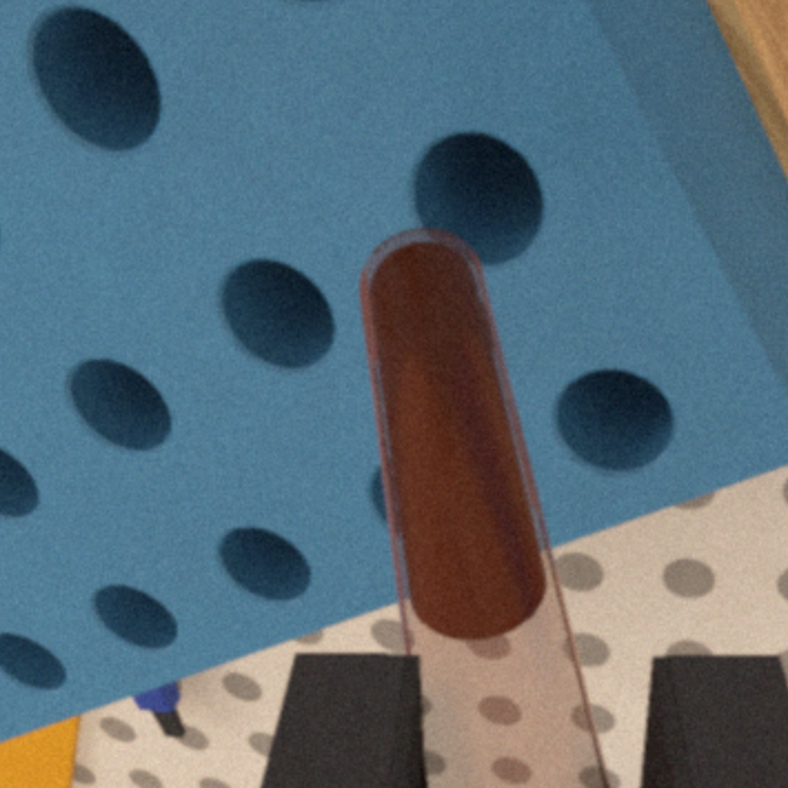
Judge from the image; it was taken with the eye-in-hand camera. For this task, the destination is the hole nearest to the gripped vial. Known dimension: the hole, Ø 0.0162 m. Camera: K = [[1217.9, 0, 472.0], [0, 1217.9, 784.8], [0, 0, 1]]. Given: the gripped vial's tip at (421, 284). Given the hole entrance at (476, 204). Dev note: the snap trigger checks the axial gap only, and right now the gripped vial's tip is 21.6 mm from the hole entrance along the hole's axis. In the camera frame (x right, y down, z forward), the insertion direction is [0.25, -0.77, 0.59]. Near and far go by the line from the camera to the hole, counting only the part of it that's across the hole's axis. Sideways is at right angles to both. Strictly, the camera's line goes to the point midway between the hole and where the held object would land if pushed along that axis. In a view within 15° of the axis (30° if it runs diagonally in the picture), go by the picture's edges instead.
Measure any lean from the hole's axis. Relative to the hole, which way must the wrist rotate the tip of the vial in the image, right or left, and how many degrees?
Right, 19 degrees

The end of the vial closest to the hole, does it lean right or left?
It leans left.

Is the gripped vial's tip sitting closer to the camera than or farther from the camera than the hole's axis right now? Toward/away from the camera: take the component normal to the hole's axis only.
closer

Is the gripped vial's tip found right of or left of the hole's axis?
left

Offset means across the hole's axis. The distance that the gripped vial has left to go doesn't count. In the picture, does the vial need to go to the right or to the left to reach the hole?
It needs to go to the right.

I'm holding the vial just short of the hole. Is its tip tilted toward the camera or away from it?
Away from the camera.

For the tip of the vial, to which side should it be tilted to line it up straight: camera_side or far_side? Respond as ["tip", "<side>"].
["tip", "camera_side"]

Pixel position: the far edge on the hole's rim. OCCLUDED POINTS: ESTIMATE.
(449, 258)

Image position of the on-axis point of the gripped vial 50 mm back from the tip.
(480, 600)

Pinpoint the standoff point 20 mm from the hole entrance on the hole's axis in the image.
(432, 293)

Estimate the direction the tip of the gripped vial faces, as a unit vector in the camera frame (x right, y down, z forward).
[-0.12, -0.78, 0.61]

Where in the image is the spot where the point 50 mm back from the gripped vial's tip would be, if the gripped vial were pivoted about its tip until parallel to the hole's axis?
(262, 597)

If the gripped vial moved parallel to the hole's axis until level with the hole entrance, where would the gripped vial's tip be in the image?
(470, 188)
